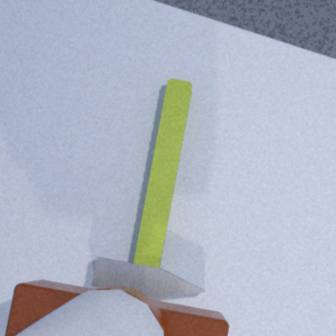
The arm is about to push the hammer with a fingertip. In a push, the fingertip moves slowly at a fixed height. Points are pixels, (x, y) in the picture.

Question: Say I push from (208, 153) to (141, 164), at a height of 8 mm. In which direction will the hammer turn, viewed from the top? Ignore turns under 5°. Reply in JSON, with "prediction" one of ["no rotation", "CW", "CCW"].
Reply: {"prediction": "CCW"}
